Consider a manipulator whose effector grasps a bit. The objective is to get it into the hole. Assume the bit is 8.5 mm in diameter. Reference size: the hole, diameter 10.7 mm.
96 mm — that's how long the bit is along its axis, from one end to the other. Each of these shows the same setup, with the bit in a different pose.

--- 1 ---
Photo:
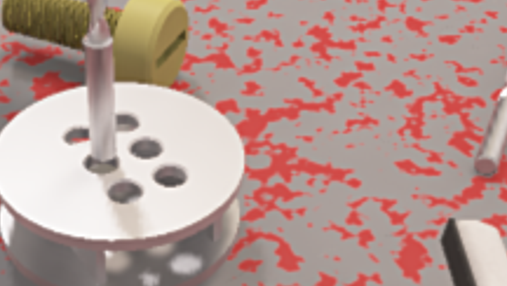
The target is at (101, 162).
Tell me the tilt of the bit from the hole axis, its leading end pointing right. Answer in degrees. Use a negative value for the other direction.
0
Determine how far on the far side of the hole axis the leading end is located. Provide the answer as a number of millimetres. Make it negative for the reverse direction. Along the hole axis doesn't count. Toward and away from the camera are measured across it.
2.3
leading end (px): (103, 154)
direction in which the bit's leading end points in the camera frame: [0.02, 0.69, 0.72]

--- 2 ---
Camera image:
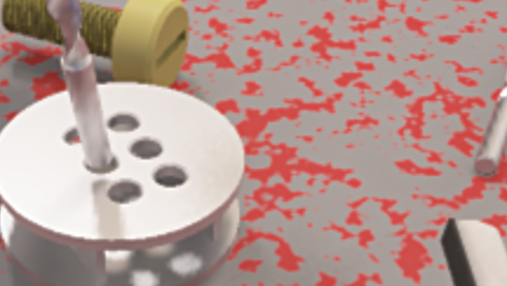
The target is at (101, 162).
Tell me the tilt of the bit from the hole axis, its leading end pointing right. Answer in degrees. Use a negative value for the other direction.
7
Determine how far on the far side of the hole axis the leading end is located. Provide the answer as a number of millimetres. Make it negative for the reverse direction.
-6.3
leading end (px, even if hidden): (99, 159)
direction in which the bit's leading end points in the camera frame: [0.12, 0.54, 0.83]

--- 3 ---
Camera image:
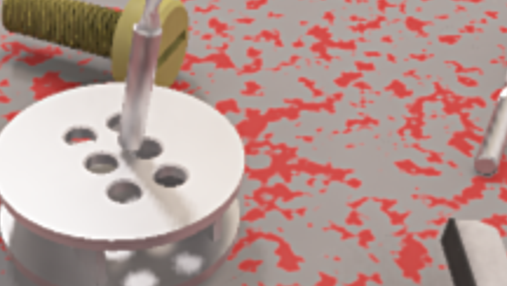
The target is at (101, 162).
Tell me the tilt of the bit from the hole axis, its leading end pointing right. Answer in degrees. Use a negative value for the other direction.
-8
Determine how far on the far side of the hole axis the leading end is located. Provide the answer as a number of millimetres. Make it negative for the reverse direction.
6.2
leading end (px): (129, 144)
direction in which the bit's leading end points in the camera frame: [-0.13, 0.71, 0.70]

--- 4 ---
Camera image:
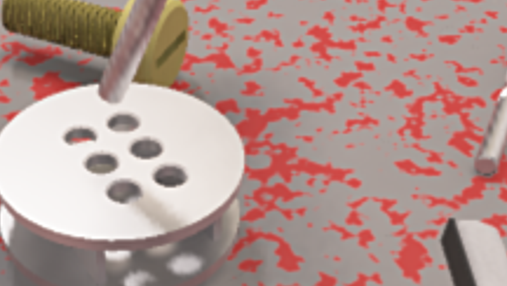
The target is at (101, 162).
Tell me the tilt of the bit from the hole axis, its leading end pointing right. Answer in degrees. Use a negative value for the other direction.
-21
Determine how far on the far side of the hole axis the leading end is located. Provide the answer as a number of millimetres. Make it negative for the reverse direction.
4.2
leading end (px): (109, 96)
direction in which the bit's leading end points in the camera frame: [-0.35, 0.62, 0.70]

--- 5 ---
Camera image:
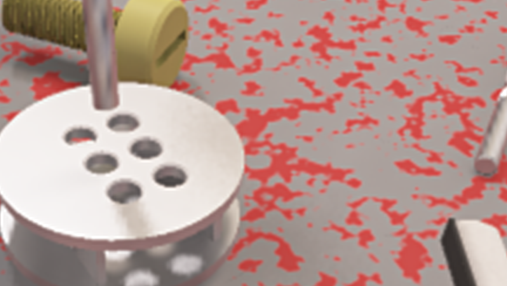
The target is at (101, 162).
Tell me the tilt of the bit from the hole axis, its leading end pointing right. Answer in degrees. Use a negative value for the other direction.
2
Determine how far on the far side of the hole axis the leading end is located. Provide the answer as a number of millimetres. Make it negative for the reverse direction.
-0.4
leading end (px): (106, 107)
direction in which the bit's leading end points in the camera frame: [0.07, 0.83, 0.55]

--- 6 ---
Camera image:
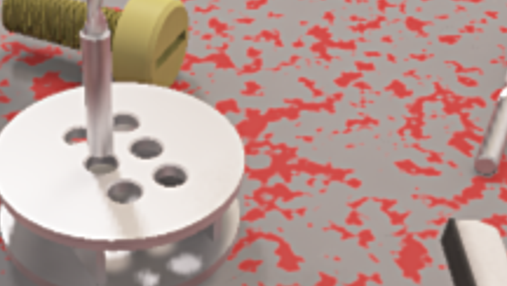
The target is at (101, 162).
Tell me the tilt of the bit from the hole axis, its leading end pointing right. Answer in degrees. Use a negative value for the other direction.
0
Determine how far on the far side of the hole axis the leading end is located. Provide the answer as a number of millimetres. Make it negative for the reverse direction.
0.0
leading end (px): (101, 151)
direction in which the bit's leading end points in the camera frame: [0.02, 0.71, 0.71]

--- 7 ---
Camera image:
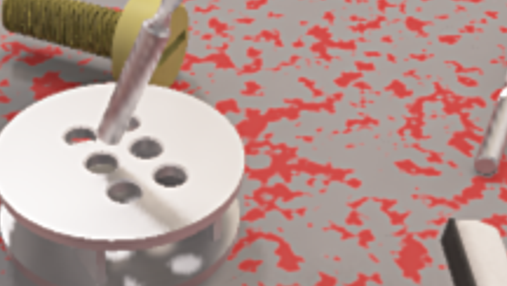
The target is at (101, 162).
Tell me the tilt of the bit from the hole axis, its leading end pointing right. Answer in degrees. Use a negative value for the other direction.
-21
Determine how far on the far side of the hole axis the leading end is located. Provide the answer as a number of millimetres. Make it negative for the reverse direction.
0.8
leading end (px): (107, 138)
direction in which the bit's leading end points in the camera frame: [-0.35, 0.64, 0.69]

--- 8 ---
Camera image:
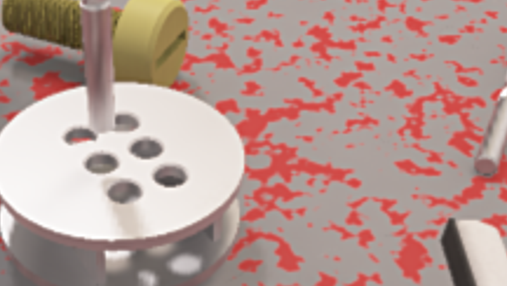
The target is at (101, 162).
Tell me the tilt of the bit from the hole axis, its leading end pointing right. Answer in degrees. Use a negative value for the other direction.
0
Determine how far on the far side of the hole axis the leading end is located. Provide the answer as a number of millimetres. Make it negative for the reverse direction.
-0.1
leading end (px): (102, 127)
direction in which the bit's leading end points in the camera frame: [0.02, 0.71, 0.71]
